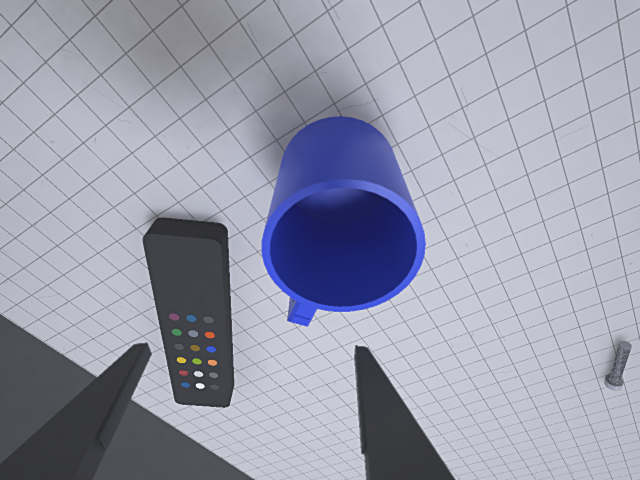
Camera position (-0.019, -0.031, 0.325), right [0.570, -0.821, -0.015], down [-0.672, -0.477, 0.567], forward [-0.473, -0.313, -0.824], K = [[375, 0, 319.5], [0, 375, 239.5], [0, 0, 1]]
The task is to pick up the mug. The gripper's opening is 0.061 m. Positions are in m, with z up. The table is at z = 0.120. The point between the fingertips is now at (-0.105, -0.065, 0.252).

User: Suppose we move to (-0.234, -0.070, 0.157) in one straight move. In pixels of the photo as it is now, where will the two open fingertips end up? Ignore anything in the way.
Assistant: (144, 340) and (234, 341)

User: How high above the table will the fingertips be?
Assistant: 0.037 m

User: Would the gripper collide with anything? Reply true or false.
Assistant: false
